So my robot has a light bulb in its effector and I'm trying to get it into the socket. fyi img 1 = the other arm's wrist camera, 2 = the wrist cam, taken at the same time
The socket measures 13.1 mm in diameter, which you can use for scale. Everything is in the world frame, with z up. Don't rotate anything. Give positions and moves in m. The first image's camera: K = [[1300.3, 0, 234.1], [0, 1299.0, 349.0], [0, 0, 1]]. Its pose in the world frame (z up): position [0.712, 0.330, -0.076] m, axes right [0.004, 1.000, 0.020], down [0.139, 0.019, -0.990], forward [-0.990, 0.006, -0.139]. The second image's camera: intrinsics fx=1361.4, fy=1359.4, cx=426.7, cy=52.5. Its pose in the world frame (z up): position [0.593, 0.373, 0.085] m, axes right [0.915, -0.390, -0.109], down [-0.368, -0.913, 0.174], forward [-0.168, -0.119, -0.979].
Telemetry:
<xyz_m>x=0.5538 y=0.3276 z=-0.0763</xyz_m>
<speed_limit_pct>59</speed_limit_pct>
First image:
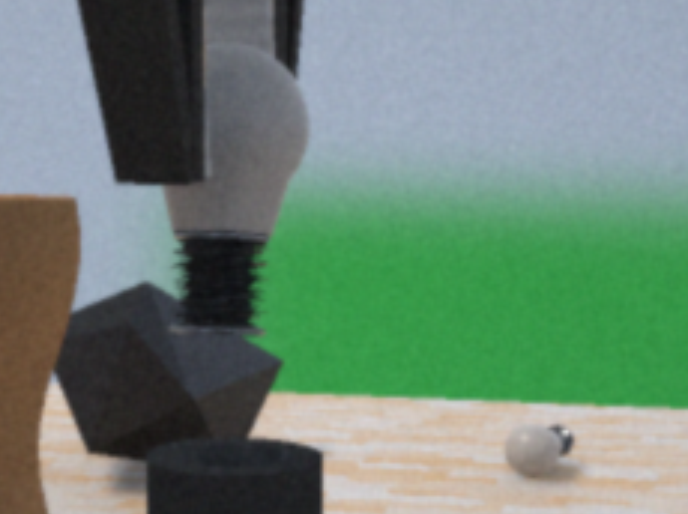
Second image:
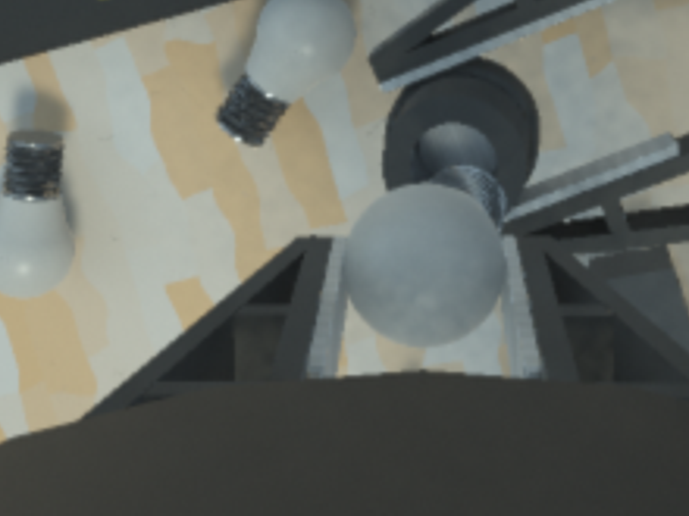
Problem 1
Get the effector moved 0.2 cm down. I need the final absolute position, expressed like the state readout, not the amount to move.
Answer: x=0.5538 y=0.3276 z=-0.0783
